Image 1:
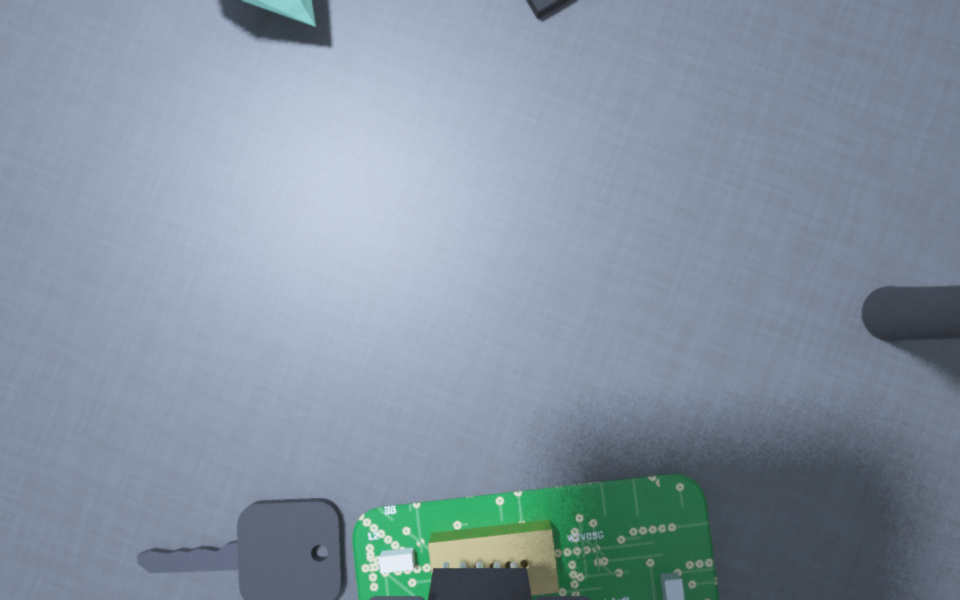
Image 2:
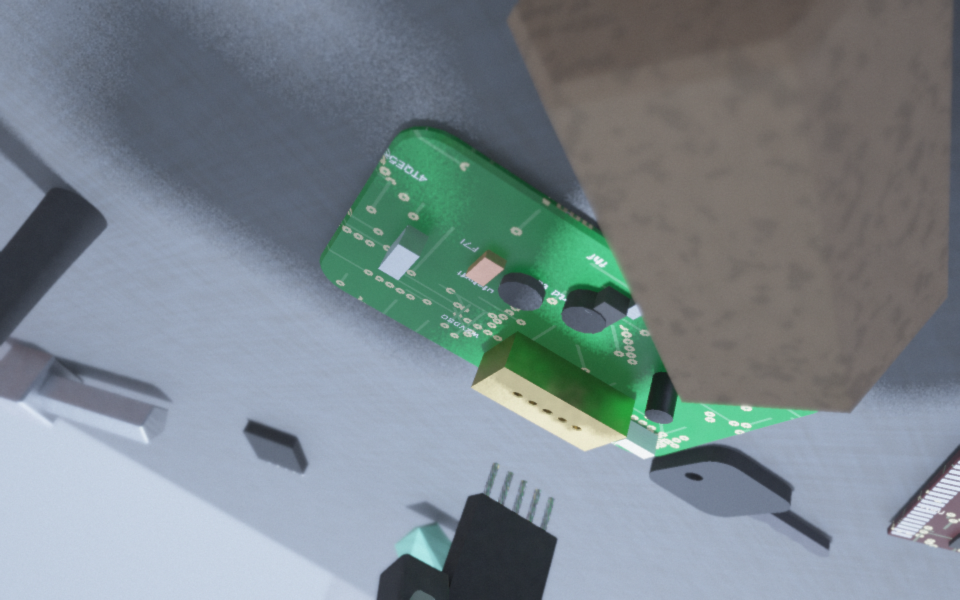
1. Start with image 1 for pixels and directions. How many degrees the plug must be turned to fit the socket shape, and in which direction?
6.7° counterclockwise
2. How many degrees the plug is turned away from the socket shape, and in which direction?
6.7° clockwise
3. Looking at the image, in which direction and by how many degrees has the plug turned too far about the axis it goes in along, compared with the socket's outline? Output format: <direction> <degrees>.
clockwise 6.7
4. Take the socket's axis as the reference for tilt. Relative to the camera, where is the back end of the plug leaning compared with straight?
Away from the camera
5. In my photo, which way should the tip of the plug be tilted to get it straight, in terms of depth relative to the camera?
Away from the camera
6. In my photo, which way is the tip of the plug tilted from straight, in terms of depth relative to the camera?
Toward the camera
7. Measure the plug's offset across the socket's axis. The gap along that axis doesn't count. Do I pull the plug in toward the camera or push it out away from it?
Push it out away from the camera, 5 mm.
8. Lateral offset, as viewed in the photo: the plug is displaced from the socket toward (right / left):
Left
